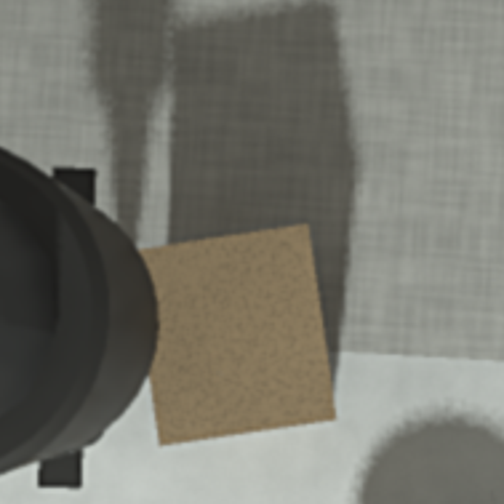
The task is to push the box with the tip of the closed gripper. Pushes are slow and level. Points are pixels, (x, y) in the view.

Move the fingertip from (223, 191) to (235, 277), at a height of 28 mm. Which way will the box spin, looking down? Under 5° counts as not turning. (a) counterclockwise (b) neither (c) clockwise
b
